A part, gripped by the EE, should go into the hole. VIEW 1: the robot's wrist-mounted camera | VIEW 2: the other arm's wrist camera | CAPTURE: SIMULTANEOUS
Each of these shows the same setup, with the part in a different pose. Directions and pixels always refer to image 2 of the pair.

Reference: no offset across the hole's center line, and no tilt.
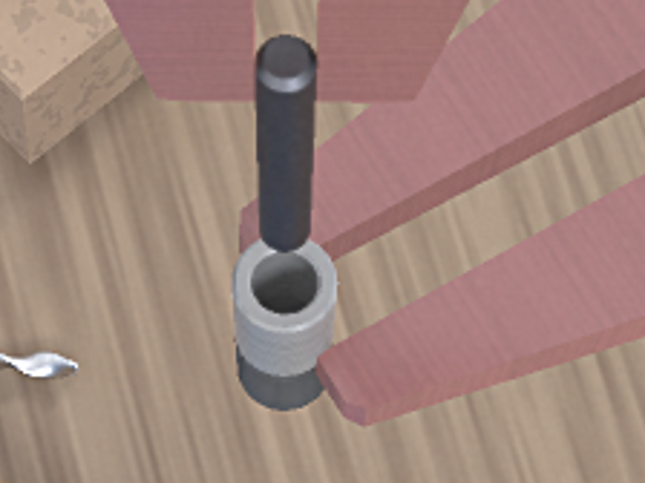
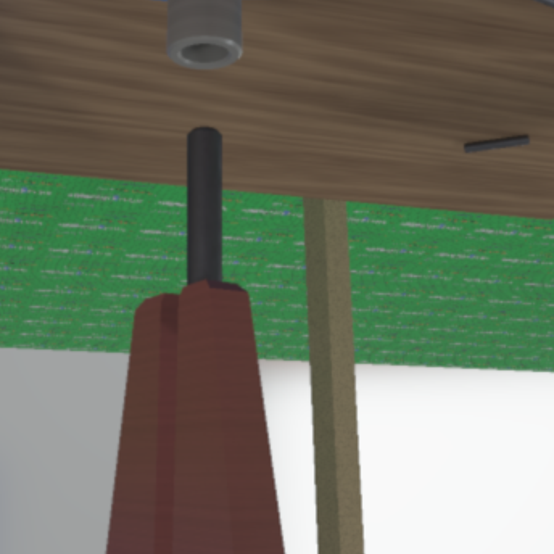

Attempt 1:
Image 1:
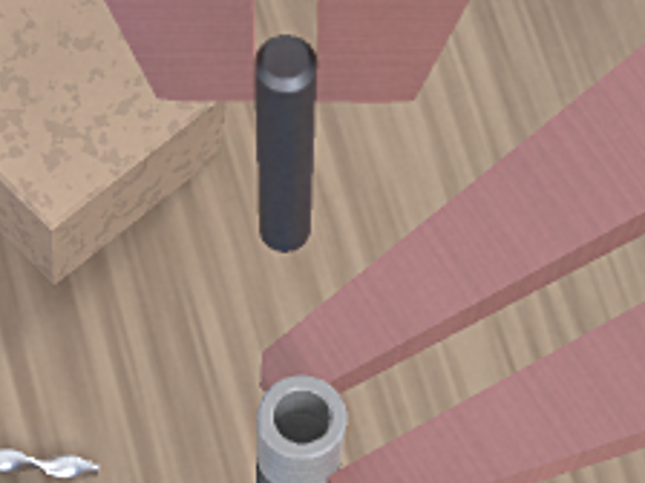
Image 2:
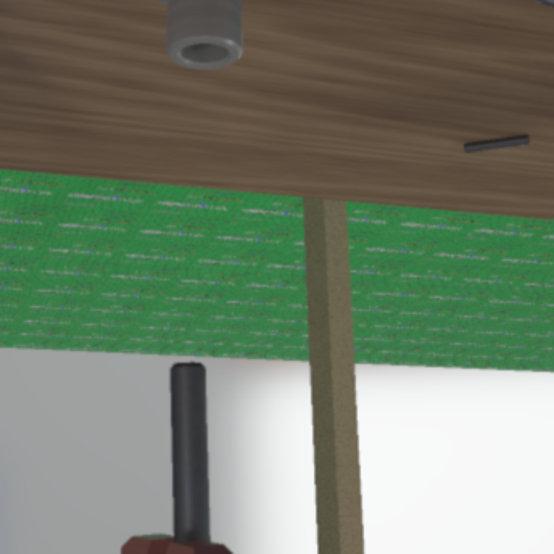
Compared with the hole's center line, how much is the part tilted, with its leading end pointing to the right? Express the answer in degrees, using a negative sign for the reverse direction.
-2
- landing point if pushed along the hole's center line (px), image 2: (188, 60)

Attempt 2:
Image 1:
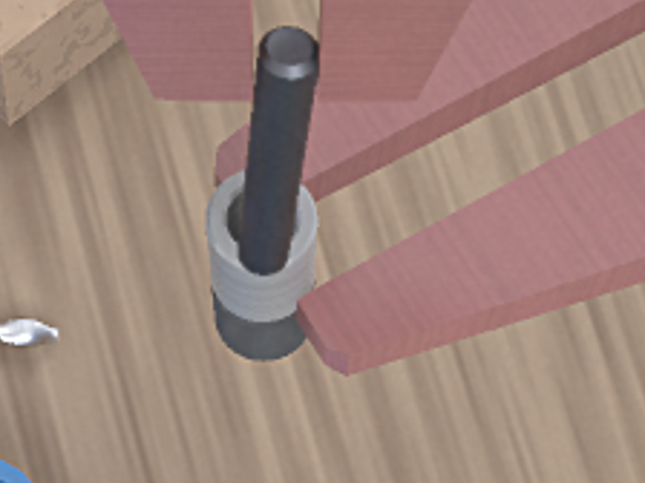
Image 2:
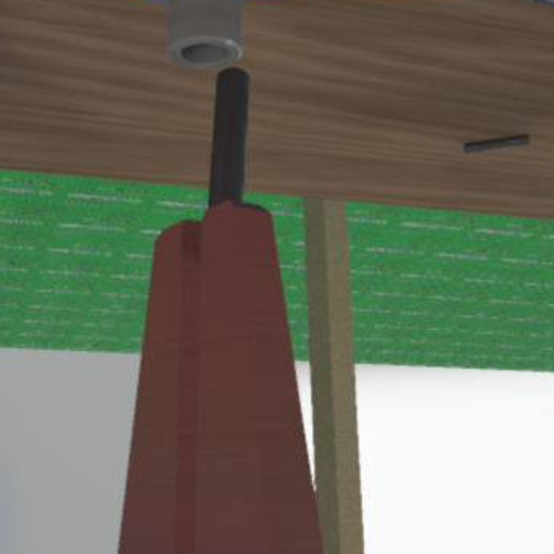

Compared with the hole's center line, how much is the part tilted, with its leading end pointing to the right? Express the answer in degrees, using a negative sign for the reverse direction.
+4
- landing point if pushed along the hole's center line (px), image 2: (233, 62)

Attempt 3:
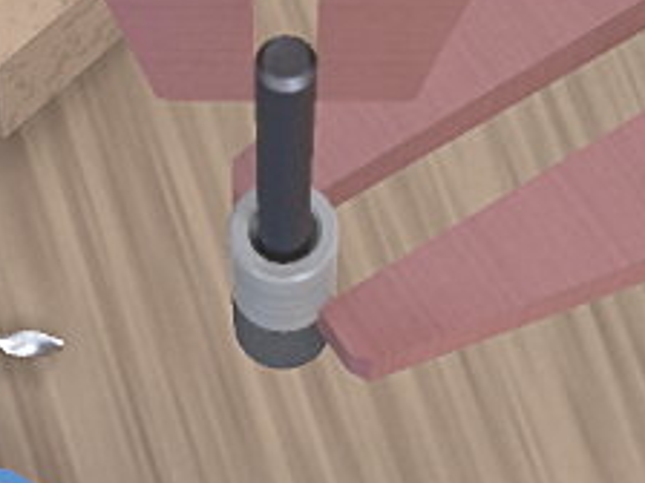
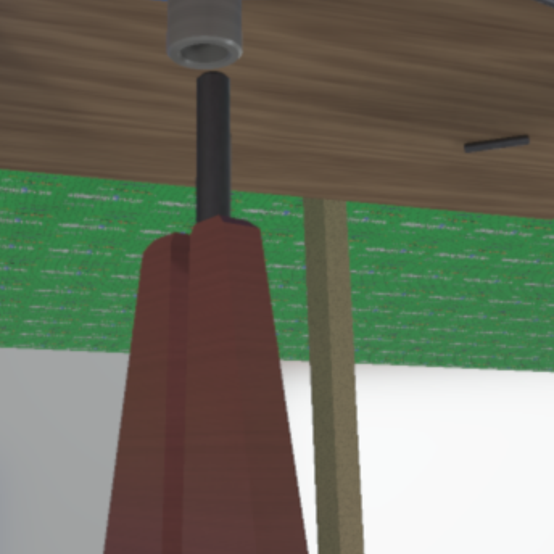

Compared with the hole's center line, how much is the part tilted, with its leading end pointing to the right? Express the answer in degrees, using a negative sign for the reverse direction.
0
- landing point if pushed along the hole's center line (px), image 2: (213, 57)

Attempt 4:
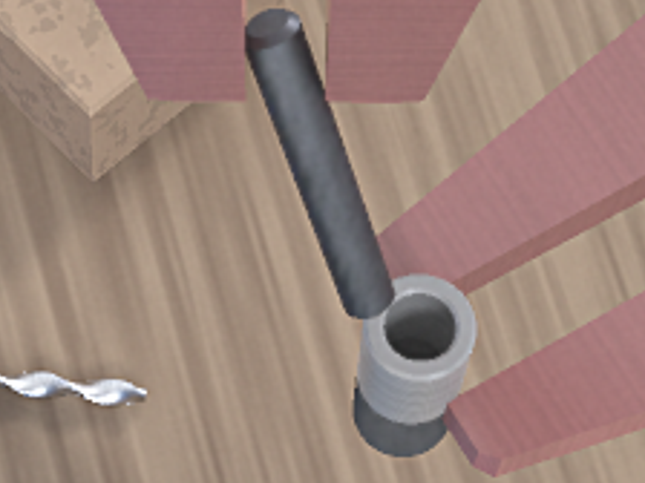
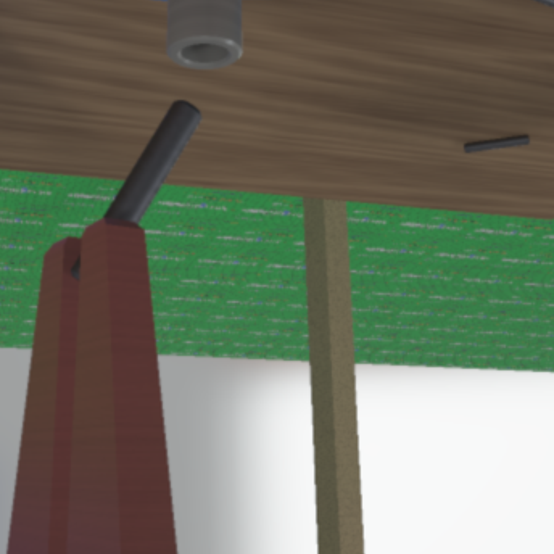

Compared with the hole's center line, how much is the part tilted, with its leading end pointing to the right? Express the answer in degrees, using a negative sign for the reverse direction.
+30
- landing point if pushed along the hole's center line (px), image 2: (190, 68)

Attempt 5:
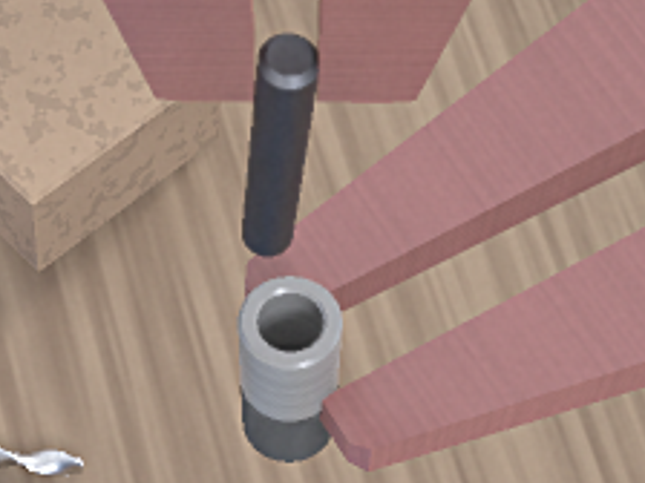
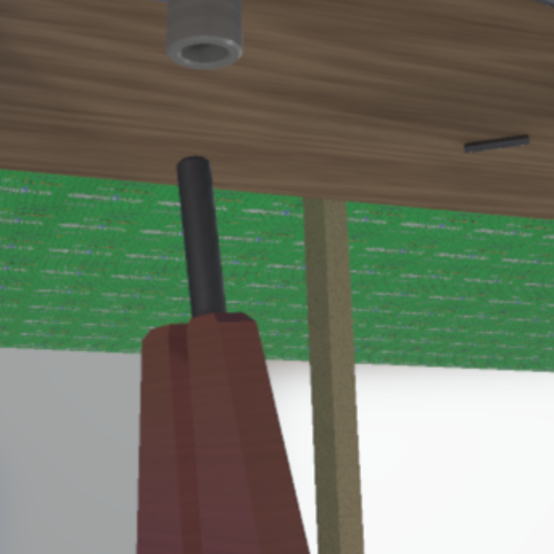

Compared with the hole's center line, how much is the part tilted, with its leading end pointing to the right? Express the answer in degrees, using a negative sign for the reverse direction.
-6
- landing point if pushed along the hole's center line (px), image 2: (193, 60)
